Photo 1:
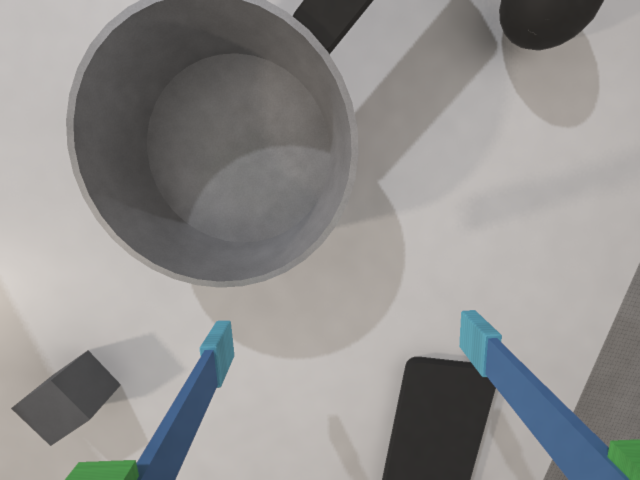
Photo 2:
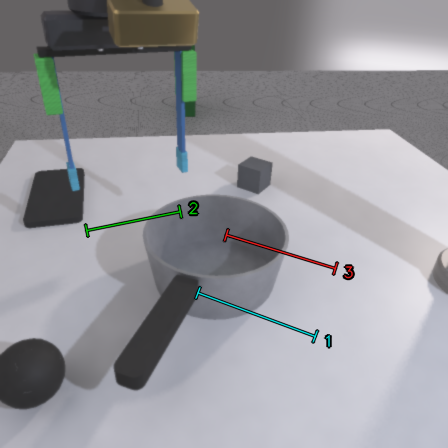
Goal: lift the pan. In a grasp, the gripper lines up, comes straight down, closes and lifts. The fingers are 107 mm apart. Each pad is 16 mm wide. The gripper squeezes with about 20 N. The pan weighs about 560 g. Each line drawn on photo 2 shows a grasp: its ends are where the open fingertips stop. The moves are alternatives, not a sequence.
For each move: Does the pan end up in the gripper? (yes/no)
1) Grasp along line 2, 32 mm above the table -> no
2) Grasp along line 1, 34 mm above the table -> no
